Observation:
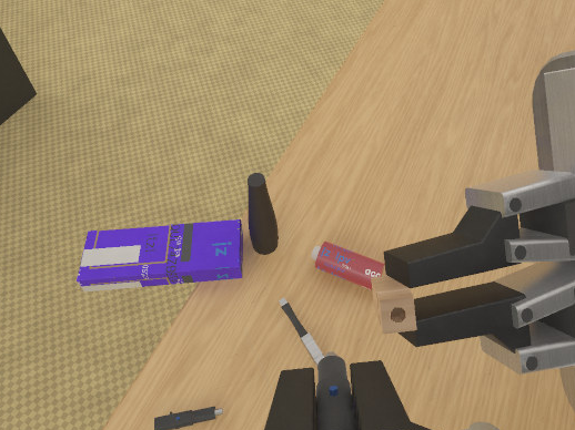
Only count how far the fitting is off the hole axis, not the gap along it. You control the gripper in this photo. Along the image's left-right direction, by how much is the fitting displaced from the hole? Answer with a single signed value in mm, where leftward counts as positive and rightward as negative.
+21.3 mm
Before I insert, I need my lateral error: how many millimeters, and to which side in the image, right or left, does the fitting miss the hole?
21.3 mm, left
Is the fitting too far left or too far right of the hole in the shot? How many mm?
Left, 21.3 mm
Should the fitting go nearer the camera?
Yes
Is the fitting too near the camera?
No
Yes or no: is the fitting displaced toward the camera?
No
